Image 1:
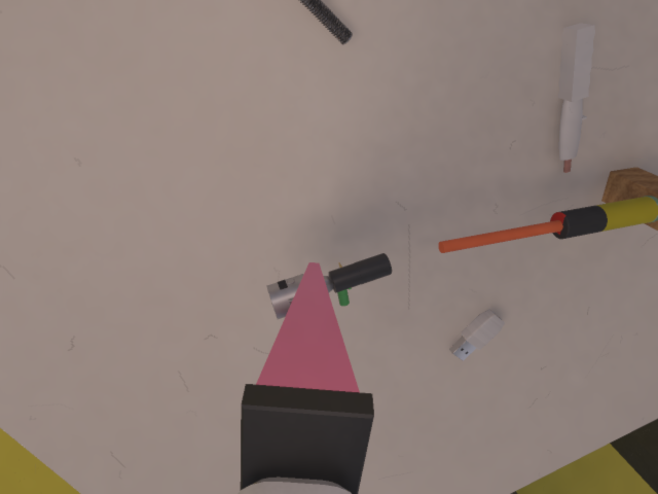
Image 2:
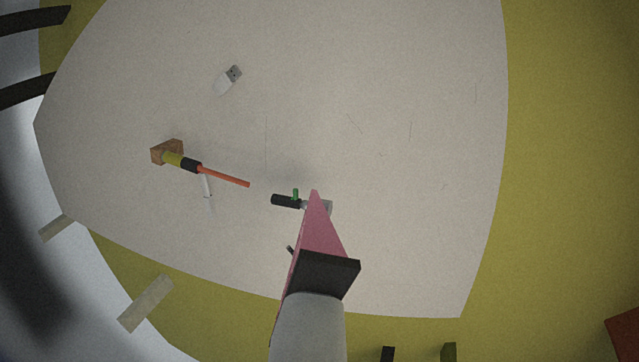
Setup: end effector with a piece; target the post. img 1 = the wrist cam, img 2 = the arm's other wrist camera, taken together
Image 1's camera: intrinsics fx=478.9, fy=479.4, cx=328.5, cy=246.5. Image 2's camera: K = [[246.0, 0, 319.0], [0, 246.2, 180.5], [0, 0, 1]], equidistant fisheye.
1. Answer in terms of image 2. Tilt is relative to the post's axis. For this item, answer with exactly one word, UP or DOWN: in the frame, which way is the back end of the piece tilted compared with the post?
UP

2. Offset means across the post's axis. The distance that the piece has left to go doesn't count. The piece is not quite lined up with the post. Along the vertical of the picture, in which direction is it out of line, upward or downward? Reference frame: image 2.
Downward

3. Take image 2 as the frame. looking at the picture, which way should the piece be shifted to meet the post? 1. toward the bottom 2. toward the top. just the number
2

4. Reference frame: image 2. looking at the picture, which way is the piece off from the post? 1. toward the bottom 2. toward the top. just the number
1

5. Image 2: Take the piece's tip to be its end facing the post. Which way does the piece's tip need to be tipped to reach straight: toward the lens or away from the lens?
Toward the lens, by 6°.

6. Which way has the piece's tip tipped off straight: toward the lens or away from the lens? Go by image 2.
Away from the lens, by 6°.

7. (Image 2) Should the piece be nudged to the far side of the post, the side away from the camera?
Yes

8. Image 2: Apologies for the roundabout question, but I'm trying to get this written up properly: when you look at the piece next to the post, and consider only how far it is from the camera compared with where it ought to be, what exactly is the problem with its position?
It's too close to the camera

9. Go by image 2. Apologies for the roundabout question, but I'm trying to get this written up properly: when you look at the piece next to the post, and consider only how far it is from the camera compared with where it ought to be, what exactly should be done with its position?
Move it farther from the camera
